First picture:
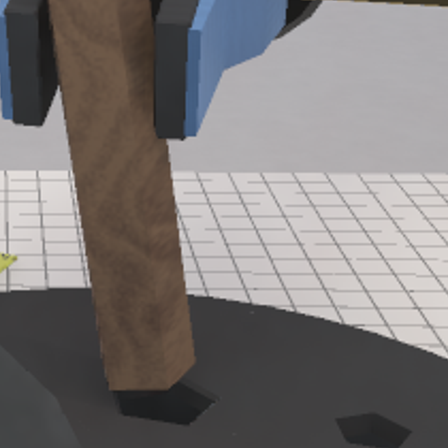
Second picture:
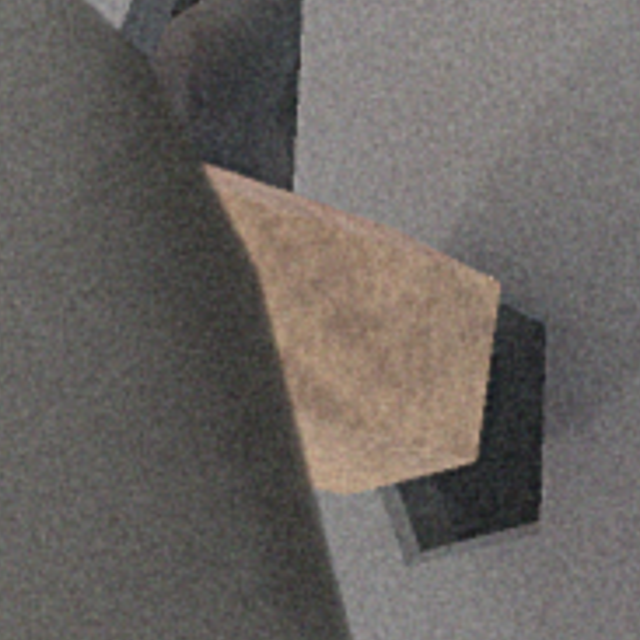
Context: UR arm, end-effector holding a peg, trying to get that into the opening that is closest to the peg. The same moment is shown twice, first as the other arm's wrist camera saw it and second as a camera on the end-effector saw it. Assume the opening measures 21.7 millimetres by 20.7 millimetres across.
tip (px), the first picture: [146, 372]
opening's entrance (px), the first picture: [161, 397]
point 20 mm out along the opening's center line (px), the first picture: [168, 313]
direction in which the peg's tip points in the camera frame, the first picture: [0.19, 0.91, 0.37]
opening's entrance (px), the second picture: [446, 409]
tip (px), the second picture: [404, 363]
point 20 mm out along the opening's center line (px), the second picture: [223, 395]
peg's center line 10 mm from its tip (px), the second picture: [304, 333]
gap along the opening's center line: 5.6 mm
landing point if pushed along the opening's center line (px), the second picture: [464, 367]
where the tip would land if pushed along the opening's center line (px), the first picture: [144, 395]

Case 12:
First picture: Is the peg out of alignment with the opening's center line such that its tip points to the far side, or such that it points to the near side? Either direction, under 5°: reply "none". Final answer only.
none

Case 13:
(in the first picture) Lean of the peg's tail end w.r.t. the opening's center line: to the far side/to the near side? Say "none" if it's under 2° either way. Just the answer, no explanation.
none

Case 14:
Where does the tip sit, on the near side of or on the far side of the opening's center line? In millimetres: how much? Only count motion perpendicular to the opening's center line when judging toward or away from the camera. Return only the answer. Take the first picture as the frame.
0.1 mm to the far side

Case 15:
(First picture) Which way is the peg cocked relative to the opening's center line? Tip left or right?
right

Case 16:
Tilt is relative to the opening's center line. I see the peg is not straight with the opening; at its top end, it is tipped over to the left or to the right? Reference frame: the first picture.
It is tipped to the left.

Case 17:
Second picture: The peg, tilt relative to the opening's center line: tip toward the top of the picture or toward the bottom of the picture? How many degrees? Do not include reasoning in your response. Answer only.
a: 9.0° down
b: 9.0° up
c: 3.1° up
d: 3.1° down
a

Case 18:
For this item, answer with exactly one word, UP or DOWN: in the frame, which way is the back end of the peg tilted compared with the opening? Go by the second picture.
UP

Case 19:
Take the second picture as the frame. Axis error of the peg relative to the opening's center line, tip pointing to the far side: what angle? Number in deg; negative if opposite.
6.3
